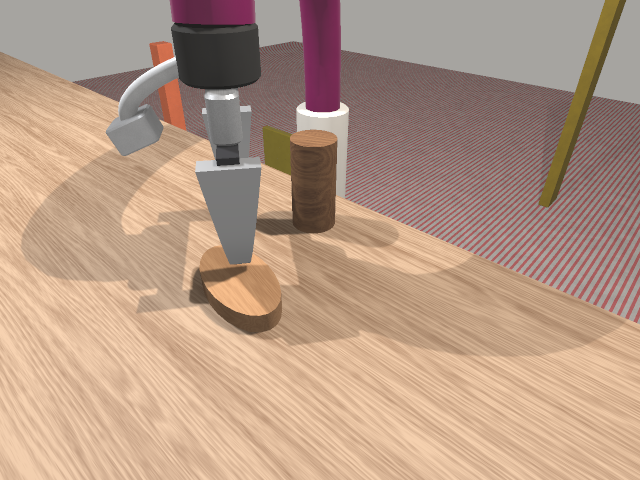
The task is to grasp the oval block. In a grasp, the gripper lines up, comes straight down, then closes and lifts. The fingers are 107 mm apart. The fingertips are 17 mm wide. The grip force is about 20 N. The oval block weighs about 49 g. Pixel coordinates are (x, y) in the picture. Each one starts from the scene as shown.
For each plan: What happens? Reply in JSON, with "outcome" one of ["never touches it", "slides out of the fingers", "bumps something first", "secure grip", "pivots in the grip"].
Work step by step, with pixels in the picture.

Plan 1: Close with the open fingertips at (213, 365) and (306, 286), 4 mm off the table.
Way in: clear.
The fingers overlap it by 14 mm from their tips.
They meet a corner or a slope.
That's too steep for friction to hold.
Answer: {"outcome": "slides out of the fingers"}

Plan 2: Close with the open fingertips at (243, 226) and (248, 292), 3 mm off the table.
Way in: a finger hits the oval block at (236, 280).
Answer: {"outcome": "bumps something first"}

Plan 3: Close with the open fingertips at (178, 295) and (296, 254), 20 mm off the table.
Way in: clear.
Between the pads: nothing. They close 2 mm short of it.
Answer: {"outcome": "never touches it"}

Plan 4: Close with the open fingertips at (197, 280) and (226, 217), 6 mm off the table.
Way in: a finger hits the oval block at (204, 271).
Answer: {"outcome": "bumps something first"}
